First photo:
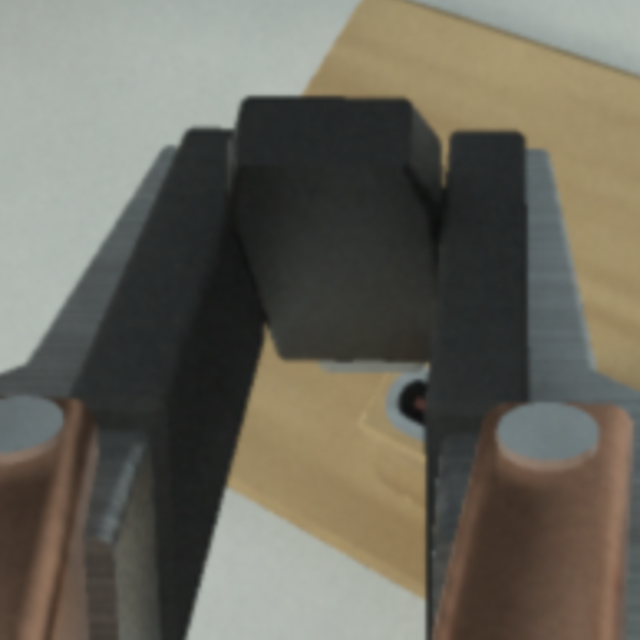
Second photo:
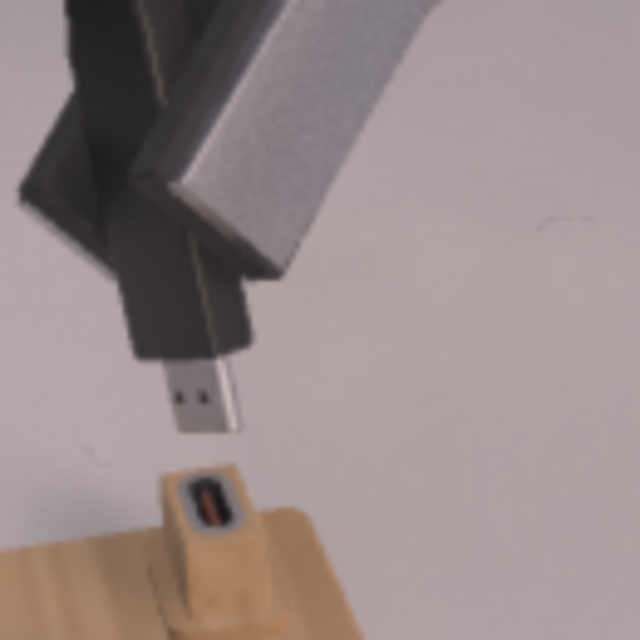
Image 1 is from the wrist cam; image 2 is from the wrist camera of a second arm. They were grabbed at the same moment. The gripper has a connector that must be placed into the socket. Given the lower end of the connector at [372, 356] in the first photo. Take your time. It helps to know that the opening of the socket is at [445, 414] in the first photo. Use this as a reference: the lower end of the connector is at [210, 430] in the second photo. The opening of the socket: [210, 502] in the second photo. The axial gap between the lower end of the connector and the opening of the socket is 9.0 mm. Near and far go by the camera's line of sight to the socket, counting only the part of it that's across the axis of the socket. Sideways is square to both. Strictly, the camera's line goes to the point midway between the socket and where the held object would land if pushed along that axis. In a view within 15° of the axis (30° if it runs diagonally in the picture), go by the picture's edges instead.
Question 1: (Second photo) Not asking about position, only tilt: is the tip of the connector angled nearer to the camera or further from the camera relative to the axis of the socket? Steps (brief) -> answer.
If it were straight, the connector would be seen about 60° from end-on
It's seen about 80° from end-on
Its back end leans 80 - 60 = 20° further from the camera, so its tip points nearer to the camera
Answer: Nearer
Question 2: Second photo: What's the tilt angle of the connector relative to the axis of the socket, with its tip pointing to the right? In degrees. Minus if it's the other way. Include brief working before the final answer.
Tip at [210, 430]
30 mm back along its center line: [138, 93]
If it were straight, that would be at [188, 110]
The difference has a component of 50.0 px to the left
At about 11.98 px/mm, that's 50.0 / 11.98 = 4.2 mm
Its back end leans asin(4.2 / 30) = 8° that way, so its tip points to the right
Answer: 8
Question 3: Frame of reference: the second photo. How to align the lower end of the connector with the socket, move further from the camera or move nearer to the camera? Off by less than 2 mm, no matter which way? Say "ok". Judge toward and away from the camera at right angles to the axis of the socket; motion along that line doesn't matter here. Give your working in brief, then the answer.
The second photo: tip at [210, 430], socket at [210, 502]
The first photo: tip at [372, 356], socket at [445, 414]
Let g be the gap along the axis, d the offset away from the second photo's camera, and s the offset to the right in the second photo
s ≈ 0.4 mm
In the second photo it looks 6.4 mm out along the axis: 0.85 g + 0.53 d = 6.4
In the first photo it looks 6.7 mm out along the axis: 0.51 g - 0.86 d - 0.09 s = 6.7
Solving: g = 9.1 mm, d = -2.5 mm
Answer: Further
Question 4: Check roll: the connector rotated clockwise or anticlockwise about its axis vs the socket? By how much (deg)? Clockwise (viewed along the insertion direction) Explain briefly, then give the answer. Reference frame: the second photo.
Across its tip, its midline runs from [199, 434] to [221, 427]
Matched to the socket, that would run from [196, 434] to [224, 427]
So it's rolled about 29° anticlockwise
Answer: Anticlockwise, 29°
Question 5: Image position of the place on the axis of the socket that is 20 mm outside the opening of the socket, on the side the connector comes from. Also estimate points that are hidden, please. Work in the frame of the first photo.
[336, 309]
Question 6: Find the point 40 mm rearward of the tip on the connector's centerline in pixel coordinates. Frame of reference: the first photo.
[325, 136]
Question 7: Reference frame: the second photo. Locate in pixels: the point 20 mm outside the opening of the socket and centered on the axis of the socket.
[197, 307]
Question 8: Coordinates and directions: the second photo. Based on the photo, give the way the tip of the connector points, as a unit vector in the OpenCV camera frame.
[0.21, 0.96, 0.21]
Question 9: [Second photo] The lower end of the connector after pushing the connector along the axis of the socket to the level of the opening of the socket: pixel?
[216, 517]
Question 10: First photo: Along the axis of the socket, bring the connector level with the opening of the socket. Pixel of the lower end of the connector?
[419, 401]
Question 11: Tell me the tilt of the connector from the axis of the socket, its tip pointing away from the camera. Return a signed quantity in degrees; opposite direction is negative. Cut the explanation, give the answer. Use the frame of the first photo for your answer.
19
